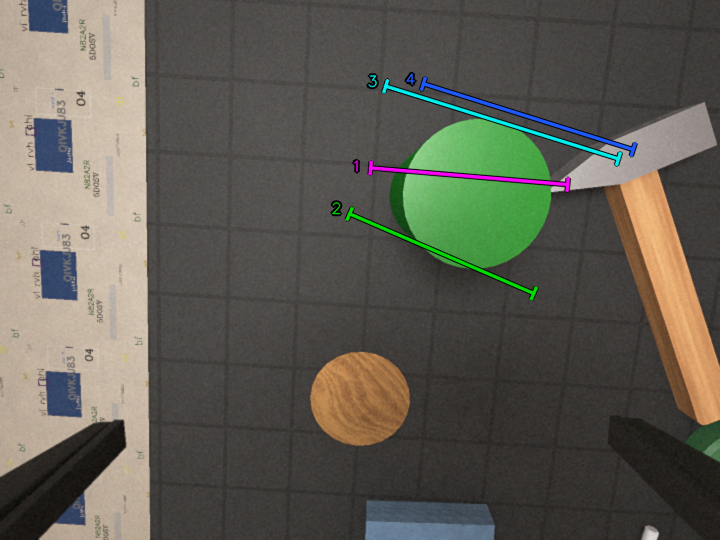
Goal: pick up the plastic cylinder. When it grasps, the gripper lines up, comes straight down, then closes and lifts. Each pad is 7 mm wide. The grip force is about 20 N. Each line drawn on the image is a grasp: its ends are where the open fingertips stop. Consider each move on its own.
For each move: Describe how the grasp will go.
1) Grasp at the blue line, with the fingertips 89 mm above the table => The fingers miss it, and close on air.
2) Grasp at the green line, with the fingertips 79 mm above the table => It slips out as the fingers close.
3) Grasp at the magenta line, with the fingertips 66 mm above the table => It's held firmly, and lifts cleanly.
